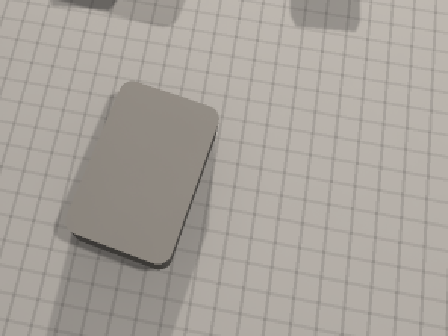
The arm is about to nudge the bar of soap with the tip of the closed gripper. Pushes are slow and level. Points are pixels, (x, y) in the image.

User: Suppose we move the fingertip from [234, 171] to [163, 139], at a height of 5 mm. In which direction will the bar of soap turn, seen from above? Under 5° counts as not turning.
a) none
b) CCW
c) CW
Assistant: b
